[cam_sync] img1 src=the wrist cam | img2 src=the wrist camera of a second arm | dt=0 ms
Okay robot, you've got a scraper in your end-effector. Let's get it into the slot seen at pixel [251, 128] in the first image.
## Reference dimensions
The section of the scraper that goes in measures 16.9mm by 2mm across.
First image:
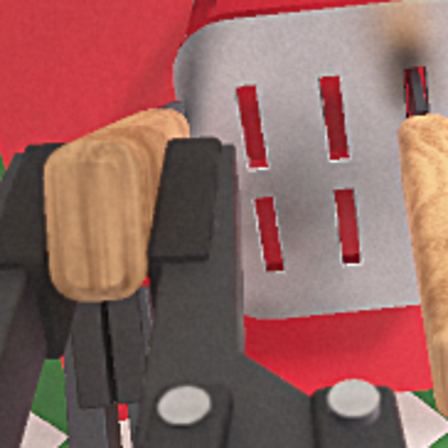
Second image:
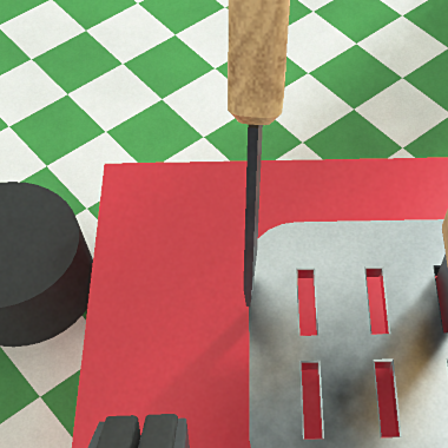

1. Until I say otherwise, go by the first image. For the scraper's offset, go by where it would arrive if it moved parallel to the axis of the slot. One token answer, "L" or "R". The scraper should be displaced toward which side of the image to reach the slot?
R
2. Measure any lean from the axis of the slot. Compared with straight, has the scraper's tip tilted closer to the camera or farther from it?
Farther from the camera.
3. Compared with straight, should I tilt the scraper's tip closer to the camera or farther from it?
Closer to the camera.
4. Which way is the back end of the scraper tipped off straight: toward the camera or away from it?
The back end is tipped toward the camera.
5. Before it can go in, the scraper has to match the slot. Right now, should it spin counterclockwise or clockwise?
counterclockwise
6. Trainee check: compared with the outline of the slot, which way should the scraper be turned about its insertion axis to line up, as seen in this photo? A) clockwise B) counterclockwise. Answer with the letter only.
B
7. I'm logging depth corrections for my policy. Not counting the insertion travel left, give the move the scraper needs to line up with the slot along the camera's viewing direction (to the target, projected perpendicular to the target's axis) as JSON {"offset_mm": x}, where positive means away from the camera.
{"offset_mm": -4}
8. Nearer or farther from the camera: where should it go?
nearer
